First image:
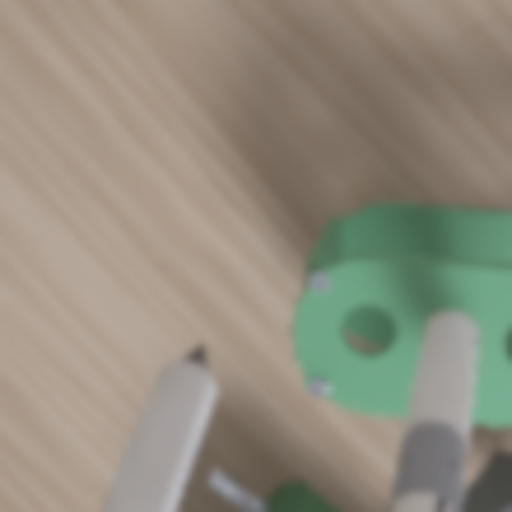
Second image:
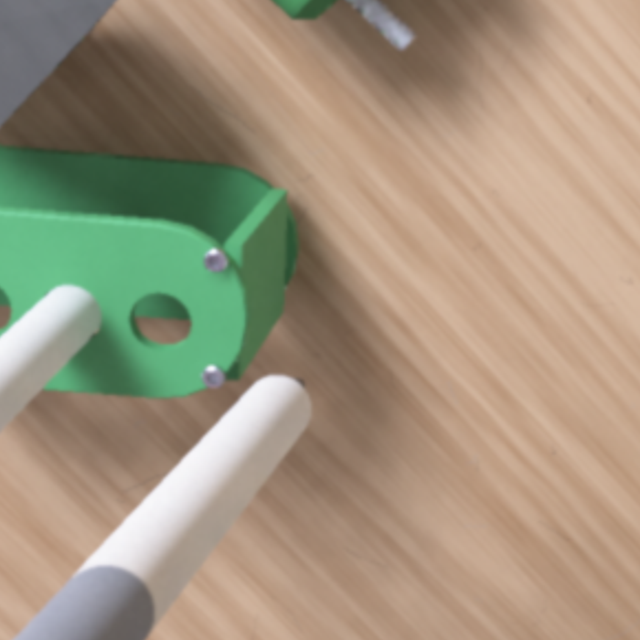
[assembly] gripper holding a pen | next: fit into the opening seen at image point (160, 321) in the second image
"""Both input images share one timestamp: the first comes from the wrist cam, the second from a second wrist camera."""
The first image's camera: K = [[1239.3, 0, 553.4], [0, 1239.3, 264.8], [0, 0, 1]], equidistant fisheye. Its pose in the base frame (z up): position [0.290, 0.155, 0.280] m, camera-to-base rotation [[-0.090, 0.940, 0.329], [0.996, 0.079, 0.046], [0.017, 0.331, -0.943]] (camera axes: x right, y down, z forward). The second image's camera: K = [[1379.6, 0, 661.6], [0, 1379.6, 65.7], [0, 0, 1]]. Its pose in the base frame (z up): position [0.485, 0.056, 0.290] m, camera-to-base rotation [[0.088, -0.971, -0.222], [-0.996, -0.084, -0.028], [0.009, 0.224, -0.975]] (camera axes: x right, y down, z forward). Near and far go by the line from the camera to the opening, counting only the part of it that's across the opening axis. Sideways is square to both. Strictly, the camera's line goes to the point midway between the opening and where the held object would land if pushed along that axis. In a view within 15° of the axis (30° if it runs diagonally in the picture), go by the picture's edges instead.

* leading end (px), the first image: (202, 346)
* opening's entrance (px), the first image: (368, 331)
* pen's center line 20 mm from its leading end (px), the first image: (177, 408)
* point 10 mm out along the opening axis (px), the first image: (362, 352)
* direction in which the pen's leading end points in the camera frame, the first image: [-0.03, -0.46, 0.89]
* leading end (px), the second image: (300, 381)
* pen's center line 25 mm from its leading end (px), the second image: (255, 435)
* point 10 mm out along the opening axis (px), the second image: (139, 346)
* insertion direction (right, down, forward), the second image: [-0.01, -0.22, 0.97]
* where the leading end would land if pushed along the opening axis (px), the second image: (323, 340)
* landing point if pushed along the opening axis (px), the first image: (222, 313)
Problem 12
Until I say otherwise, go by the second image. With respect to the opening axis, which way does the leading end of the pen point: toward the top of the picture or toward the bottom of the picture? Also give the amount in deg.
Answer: 8° down
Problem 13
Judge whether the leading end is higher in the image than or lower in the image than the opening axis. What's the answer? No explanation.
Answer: lower
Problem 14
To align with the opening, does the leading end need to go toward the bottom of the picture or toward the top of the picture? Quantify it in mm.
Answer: 4 mm up
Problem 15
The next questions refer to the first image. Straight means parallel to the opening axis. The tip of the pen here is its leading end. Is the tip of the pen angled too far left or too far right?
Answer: Too far left
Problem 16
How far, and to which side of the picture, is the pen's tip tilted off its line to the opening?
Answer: 4° to the left
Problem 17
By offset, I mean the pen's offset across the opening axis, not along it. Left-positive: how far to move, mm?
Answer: -27 mm
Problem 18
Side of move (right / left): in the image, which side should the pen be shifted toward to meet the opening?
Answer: Right
